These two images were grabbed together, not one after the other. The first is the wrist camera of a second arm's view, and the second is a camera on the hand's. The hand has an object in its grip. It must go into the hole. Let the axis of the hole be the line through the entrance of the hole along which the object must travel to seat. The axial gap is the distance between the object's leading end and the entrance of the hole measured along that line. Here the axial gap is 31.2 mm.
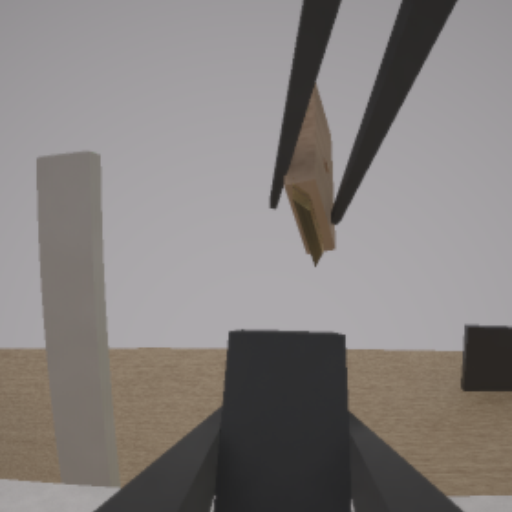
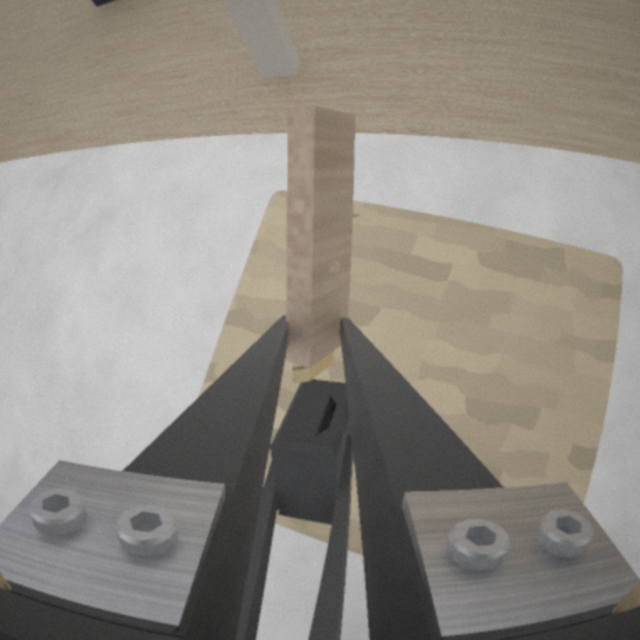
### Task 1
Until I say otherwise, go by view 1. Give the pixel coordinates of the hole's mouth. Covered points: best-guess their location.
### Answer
(305, 374)
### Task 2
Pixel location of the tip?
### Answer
(310, 233)
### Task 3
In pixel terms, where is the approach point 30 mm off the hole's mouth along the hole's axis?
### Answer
(305, 280)
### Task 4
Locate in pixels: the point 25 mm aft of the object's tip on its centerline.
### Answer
(311, 183)
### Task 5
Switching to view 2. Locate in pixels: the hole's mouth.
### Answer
(328, 414)
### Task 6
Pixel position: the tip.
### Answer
(317, 370)
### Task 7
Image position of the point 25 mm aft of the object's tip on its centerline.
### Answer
(319, 293)
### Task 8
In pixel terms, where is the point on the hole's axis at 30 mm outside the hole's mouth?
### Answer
(327, 347)
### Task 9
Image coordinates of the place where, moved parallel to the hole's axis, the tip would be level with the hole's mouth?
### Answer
(319, 443)
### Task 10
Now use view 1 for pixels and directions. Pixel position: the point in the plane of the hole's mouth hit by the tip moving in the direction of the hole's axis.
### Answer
(311, 333)
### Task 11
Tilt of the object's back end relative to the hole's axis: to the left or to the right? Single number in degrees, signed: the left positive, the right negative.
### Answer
-1
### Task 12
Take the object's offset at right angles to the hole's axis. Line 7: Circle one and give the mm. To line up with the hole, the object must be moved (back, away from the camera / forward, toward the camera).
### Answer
Back, away from the camera, 16 mm
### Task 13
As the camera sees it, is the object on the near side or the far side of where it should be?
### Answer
the near side
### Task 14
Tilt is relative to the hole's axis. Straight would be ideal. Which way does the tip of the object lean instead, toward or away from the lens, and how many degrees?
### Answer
Toward the lens, 8°
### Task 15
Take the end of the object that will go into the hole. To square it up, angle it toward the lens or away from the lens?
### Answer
Away from the lens
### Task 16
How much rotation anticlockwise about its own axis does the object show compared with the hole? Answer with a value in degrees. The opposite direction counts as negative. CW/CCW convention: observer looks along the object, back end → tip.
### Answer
-17
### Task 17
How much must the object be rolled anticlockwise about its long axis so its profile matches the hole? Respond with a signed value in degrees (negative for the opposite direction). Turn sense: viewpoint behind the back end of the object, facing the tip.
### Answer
17
